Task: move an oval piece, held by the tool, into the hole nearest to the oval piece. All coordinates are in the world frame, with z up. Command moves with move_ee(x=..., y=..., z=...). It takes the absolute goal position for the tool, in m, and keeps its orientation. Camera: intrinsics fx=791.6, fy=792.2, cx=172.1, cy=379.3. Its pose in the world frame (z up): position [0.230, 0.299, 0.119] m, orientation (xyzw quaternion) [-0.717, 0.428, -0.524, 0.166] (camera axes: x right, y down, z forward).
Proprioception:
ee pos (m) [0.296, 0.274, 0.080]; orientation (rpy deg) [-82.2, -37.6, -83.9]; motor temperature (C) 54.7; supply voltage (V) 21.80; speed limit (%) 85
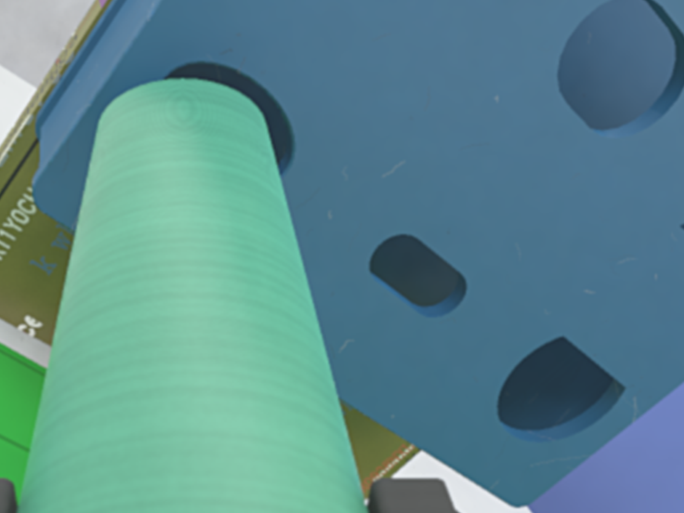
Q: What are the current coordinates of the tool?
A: [0.296, 0.274, 0.080]
